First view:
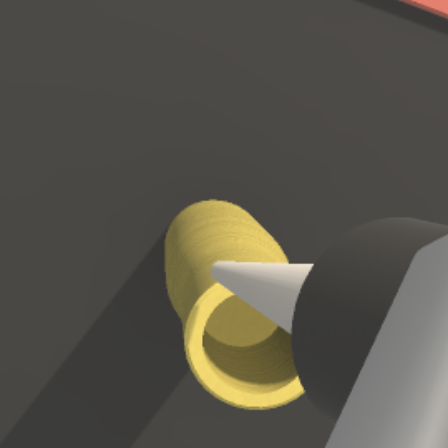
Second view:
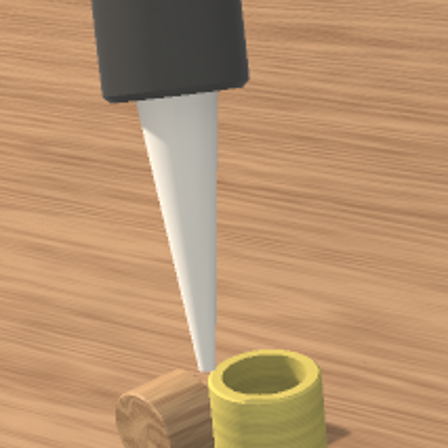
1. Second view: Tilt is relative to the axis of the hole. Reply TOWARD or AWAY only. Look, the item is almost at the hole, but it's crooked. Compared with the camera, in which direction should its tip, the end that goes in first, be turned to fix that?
AWAY
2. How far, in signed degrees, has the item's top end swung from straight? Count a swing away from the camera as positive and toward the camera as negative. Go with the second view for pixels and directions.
+20°
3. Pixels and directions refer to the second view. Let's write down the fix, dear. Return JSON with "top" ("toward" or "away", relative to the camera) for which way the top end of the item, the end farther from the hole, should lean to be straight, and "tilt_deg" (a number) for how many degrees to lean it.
{"top": "toward", "tilt_deg": 20}
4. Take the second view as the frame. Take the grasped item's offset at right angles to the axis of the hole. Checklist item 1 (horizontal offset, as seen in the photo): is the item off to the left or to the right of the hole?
Left
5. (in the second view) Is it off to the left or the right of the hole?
left
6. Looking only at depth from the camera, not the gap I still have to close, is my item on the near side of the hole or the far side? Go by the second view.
It's on the near side.
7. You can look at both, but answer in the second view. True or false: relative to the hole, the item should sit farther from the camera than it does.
True
